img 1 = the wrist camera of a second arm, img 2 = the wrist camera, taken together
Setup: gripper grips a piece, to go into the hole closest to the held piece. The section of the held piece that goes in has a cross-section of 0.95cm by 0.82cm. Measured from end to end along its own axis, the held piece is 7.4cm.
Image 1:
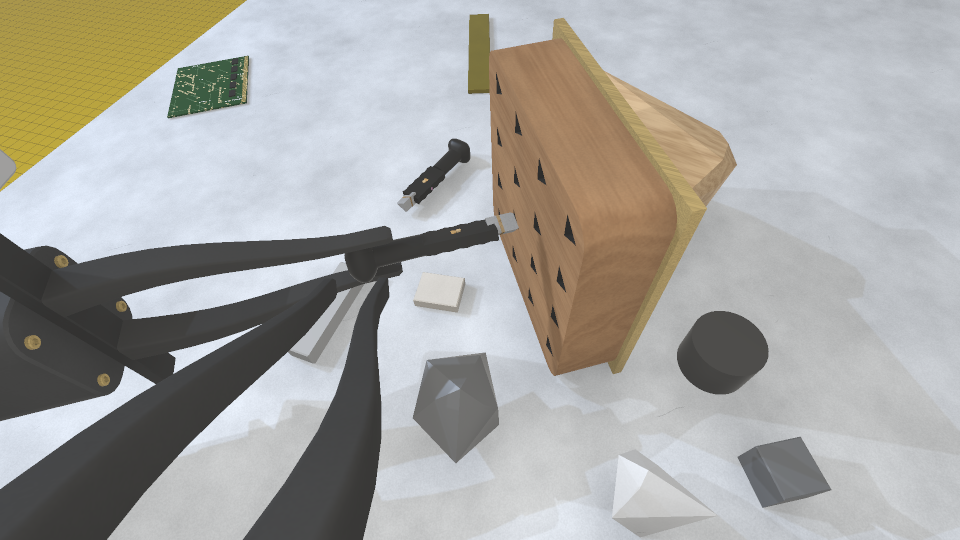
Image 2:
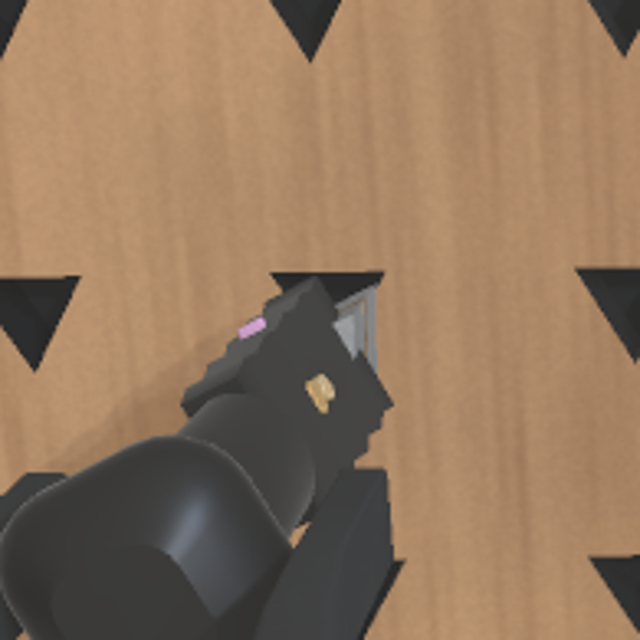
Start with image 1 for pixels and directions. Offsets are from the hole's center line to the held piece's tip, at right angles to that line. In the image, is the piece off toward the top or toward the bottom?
Top
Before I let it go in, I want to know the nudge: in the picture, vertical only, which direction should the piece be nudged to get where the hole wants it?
Down
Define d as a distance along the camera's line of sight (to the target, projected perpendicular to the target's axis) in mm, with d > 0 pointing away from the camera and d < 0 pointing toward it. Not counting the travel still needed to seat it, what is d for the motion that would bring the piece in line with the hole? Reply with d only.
3
